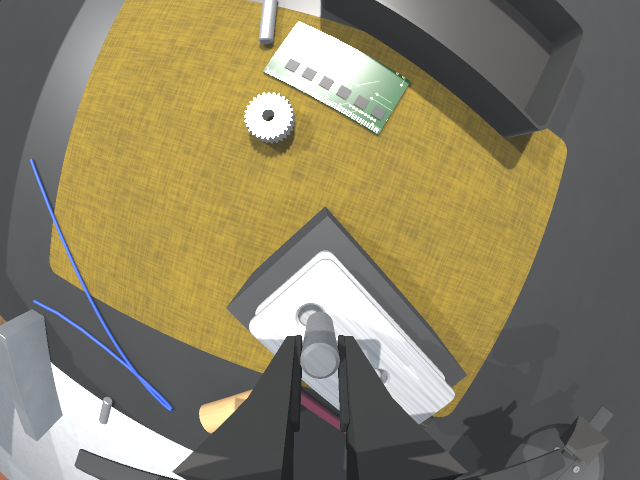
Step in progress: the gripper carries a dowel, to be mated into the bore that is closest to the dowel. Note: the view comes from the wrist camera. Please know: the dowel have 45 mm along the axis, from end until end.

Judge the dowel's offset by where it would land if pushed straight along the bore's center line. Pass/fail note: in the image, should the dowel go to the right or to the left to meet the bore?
To the left

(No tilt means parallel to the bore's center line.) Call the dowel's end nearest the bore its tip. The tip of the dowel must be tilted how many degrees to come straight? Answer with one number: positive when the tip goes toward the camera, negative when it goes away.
+11.7°

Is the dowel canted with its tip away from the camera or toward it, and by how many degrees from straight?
Tip away from the camera, 11.7°

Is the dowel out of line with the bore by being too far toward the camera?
Yes
